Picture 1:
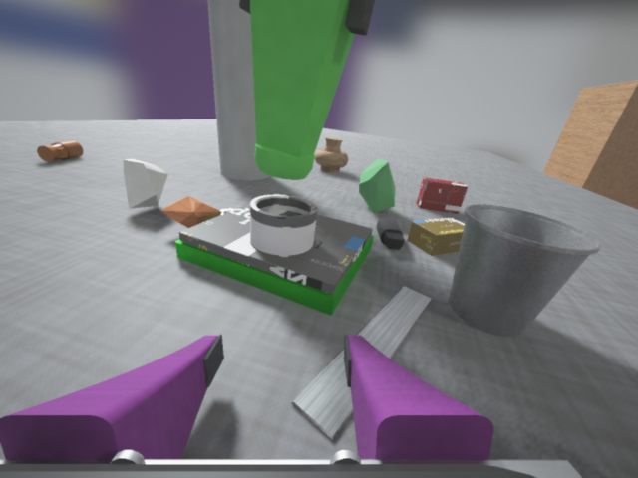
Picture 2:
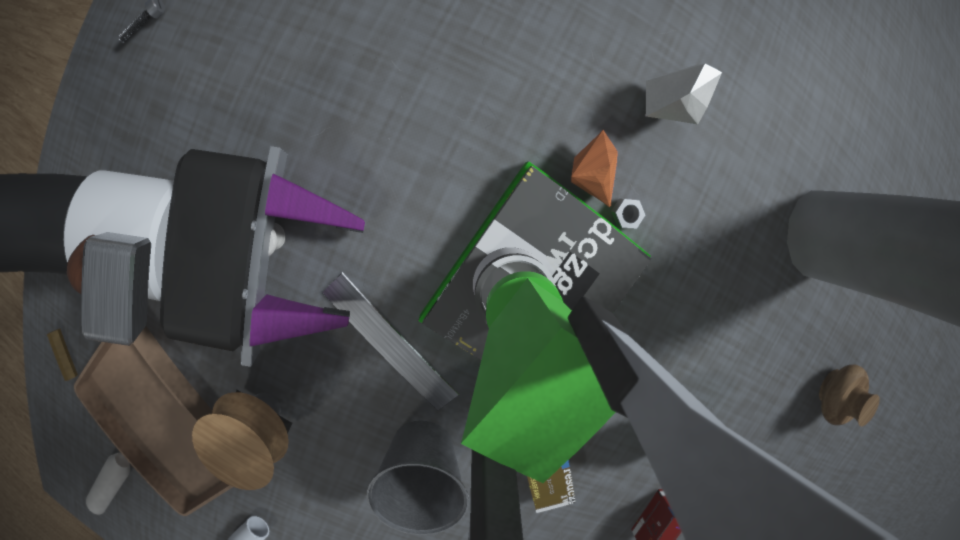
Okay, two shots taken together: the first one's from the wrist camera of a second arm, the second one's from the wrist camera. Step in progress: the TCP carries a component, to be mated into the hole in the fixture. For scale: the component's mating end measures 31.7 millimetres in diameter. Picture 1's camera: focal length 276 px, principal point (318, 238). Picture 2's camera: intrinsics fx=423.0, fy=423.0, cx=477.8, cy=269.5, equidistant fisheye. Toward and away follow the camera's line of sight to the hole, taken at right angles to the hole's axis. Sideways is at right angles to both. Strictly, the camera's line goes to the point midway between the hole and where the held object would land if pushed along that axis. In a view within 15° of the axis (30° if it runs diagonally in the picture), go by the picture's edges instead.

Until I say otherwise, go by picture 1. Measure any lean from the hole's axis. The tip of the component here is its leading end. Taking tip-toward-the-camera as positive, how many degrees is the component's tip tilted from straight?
-3 degrees
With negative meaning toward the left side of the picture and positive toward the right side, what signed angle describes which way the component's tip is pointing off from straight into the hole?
-5°
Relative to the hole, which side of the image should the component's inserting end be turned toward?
Right
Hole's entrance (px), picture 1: (284, 205)
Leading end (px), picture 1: (282, 171)
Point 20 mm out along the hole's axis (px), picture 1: (286, 170)
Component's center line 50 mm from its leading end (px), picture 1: (297, 68)
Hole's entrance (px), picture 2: (516, 295)
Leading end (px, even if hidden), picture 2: (522, 303)
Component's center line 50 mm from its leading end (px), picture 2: (537, 360)
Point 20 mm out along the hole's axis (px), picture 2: (522, 308)
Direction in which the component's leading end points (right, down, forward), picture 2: [0.00, -0.29, 0.96]
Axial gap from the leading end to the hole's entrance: 19 mm
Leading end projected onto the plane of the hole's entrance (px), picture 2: (516, 291)
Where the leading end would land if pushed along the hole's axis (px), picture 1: (280, 204)
